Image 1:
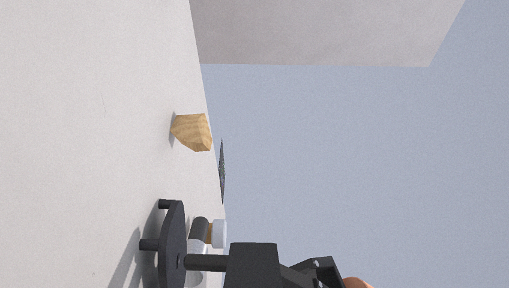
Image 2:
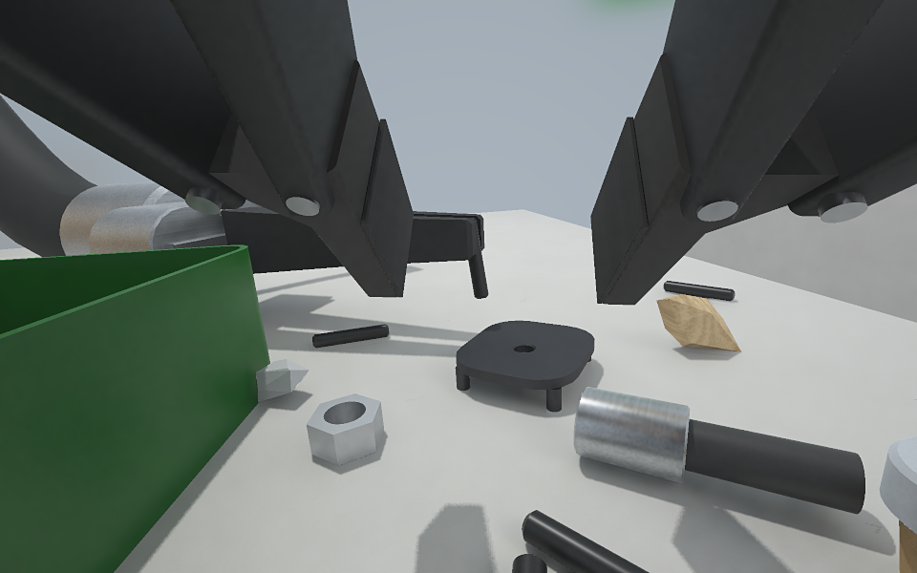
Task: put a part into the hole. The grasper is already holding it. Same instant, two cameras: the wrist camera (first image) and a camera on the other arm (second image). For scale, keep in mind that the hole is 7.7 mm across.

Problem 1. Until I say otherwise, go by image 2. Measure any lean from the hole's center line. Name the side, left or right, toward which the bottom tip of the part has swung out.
right
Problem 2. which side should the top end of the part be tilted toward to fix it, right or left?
right
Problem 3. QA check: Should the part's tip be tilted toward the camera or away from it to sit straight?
The tip should be tilted 11° away from the camera.
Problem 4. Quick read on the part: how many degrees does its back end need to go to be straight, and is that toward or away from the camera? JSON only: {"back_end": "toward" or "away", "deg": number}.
{"back_end": "toward", "deg": 11}
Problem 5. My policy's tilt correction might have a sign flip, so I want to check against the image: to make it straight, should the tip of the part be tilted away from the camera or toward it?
The tip should be tilted away from the camera.
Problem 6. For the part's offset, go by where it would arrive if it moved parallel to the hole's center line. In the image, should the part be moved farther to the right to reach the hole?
Yes
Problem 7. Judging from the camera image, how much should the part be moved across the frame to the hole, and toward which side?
16.4 mm toward the right
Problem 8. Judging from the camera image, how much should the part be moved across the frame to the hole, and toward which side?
16.4 mm toward the right
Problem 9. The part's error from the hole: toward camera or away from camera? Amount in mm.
Away from camera, 33.5 mm.
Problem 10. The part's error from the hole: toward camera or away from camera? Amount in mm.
Away from camera, 33.5 mm.
